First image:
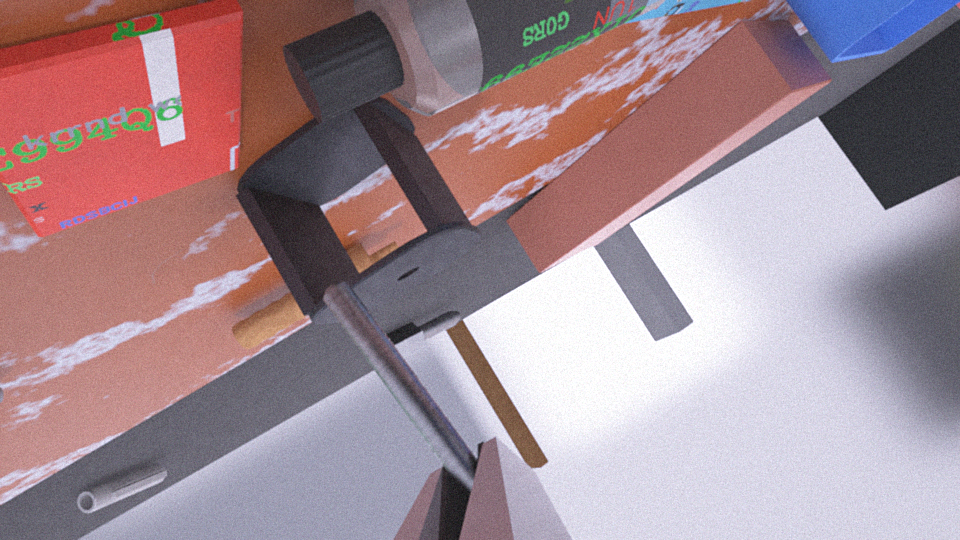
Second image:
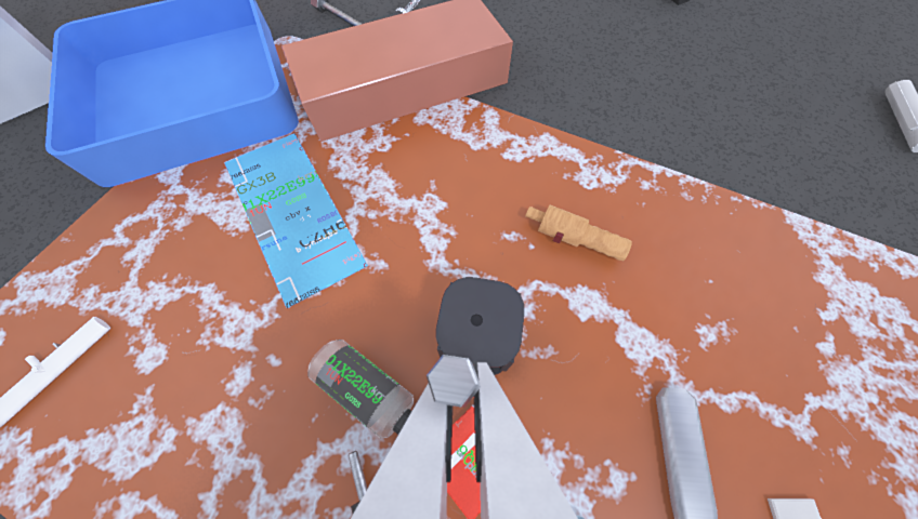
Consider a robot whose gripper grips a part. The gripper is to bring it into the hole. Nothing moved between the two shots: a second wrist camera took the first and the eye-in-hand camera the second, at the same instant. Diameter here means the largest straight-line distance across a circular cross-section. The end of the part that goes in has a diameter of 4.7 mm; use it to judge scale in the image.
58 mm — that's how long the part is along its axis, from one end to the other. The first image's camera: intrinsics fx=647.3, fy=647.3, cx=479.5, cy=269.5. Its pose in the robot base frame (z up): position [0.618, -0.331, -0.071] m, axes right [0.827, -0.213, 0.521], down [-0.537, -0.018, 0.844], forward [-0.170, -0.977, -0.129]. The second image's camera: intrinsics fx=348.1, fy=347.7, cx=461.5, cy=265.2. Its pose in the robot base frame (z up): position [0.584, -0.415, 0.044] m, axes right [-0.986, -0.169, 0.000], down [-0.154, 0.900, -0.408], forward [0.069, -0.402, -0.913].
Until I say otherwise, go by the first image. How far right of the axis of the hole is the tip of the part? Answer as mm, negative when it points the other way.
-12.5
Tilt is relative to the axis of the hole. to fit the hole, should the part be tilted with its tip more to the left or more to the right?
right
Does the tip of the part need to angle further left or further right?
Further right
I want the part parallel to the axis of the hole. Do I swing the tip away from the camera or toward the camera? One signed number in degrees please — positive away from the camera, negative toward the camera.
-5
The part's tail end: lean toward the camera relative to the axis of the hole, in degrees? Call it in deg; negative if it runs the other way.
5
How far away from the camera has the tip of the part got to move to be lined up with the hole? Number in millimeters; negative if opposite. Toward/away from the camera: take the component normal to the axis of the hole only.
24.5
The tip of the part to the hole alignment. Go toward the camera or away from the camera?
away
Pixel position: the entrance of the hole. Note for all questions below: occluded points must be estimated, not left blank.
[408, 273]
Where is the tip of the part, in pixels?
[333, 287]
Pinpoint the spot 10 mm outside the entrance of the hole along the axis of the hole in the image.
[434, 316]
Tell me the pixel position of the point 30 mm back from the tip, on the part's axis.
[446, 443]
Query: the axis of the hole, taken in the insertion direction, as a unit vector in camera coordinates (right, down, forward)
[-0.52, -0.84, 0.13]
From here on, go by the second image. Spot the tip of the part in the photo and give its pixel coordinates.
[476, 391]
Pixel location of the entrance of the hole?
[476, 320]
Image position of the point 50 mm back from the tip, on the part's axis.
[456, 382]
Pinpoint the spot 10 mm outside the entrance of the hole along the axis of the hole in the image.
[477, 313]
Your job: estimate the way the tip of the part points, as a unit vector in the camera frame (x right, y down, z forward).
[0.13, 0.38, 0.92]
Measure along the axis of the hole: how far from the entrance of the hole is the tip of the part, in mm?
0.4 mm
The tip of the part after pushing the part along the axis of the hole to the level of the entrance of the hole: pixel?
[476, 391]
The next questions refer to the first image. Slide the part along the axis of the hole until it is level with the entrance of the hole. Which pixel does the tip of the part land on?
[332, 285]
